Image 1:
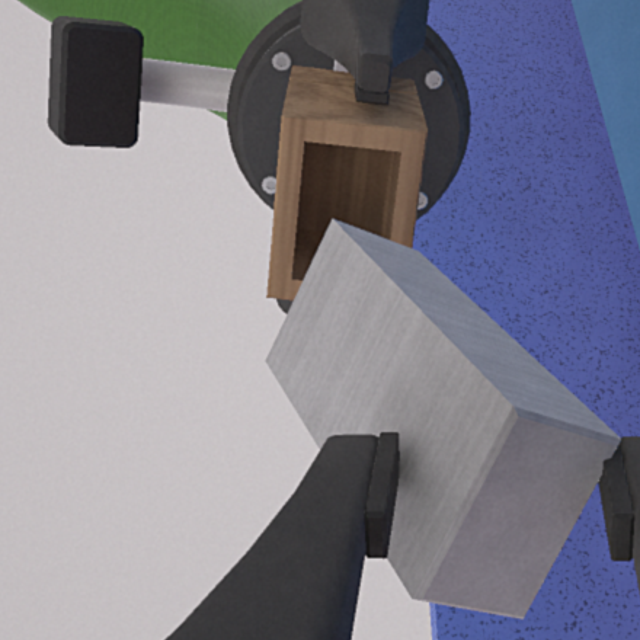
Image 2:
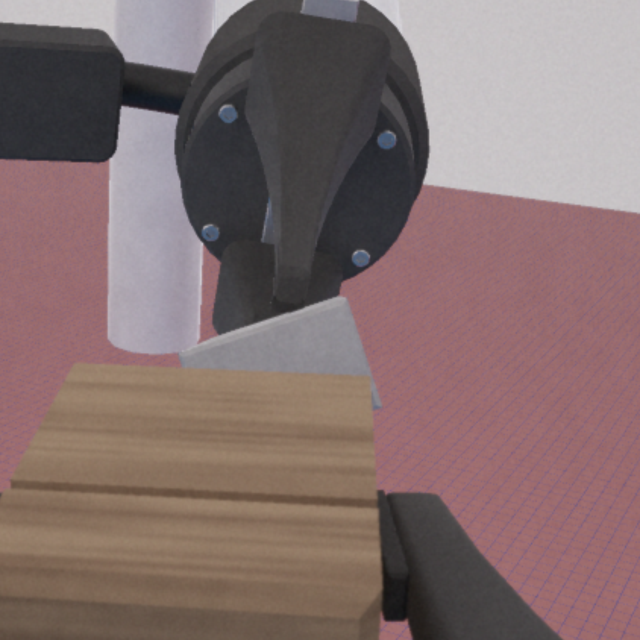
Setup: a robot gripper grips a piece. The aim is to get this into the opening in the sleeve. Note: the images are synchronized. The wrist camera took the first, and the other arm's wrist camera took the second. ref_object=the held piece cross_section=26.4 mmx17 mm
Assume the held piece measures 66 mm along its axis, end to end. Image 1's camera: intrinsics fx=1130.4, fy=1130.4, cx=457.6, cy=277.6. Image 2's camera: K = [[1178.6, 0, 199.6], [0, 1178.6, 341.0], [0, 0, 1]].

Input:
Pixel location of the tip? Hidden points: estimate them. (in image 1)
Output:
(341, 303)
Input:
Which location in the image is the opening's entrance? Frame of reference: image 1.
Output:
(345, 216)
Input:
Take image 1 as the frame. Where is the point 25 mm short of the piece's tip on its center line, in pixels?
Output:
(395, 369)
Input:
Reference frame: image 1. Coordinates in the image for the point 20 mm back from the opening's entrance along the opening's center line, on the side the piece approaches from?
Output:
(345, 253)
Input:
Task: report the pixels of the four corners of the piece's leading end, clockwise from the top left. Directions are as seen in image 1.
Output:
(333, 222), (411, 252), (349, 379), (269, 356)
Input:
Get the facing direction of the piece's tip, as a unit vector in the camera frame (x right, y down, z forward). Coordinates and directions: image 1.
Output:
[-0.41, -0.37, 0.83]
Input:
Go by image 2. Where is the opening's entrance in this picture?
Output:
(220, 465)
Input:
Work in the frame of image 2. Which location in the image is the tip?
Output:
(279, 380)
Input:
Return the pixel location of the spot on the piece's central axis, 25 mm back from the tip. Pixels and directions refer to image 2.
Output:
(283, 369)
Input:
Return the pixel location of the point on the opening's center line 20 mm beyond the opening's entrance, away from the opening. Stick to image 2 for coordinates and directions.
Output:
(233, 401)
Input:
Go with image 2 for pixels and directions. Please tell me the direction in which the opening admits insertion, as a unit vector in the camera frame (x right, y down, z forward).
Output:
[-0.11, 0.36, -0.93]
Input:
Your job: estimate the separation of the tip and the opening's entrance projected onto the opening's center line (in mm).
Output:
28
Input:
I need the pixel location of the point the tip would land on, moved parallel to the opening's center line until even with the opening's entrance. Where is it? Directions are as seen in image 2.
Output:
(268, 467)
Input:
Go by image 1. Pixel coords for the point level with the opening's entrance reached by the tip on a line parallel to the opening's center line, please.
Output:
(341, 247)
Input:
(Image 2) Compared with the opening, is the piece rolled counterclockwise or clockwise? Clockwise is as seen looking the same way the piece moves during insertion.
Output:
clockwise
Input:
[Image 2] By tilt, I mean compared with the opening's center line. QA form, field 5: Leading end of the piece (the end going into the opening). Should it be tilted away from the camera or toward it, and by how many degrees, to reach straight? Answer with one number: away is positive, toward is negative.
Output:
19°
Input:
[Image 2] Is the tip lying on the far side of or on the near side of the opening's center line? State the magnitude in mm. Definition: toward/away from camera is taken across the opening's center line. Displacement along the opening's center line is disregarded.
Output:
1 mm to the near side
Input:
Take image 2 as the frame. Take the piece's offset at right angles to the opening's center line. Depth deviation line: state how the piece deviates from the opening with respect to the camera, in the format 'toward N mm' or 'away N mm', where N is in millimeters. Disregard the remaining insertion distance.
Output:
toward 1 mm
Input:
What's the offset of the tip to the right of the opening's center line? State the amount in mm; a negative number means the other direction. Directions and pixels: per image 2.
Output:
6
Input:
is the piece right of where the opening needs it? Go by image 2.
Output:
yes
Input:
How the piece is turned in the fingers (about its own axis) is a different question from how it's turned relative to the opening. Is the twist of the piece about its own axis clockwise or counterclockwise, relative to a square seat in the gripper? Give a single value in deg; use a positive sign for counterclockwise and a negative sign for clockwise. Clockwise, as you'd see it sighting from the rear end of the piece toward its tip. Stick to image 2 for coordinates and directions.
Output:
-30
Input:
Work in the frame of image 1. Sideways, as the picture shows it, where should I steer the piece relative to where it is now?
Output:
Further right
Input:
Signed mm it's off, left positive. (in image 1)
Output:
1 mm
